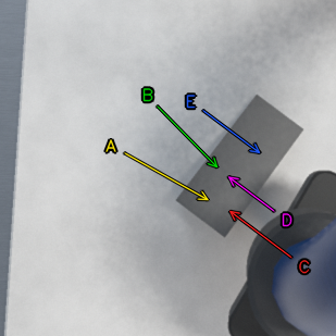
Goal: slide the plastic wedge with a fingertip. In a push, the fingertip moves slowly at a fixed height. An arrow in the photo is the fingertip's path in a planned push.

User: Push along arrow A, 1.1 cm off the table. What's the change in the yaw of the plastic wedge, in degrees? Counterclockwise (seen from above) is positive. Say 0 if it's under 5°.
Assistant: 22
